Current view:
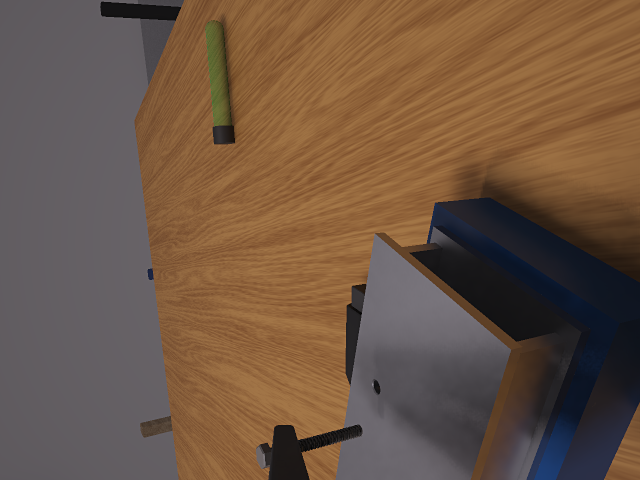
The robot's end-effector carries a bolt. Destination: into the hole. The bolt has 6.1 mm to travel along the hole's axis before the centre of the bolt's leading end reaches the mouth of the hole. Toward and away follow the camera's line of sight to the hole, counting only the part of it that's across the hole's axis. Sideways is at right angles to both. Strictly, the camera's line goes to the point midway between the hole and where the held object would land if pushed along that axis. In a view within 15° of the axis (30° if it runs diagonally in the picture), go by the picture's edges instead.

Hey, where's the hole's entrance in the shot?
(376, 387)

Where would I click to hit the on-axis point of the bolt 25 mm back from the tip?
(264, 455)

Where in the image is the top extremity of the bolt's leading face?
(358, 424)

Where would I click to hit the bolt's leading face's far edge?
(357, 430)

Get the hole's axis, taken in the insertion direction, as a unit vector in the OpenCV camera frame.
[0.90, -0.11, 0.42]

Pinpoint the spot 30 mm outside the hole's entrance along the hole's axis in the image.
(261, 416)

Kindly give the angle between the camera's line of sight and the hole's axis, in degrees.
62 deg

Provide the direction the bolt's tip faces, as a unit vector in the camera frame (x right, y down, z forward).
[0.88, -0.07, 0.47]

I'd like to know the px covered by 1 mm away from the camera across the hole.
1.9

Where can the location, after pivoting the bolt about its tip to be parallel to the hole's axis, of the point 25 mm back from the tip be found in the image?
(262, 458)

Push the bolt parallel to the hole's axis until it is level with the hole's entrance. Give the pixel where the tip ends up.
(381, 424)

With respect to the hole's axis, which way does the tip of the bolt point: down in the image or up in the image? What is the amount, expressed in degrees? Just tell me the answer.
Down, 1 deg

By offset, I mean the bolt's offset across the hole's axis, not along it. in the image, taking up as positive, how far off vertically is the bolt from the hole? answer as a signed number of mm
-8.8 mm

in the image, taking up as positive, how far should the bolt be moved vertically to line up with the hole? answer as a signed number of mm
+8.8 mm

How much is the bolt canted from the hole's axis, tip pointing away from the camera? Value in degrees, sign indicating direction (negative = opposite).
4

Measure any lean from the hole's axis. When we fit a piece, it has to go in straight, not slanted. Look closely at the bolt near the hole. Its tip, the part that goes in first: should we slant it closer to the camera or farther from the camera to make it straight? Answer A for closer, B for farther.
A
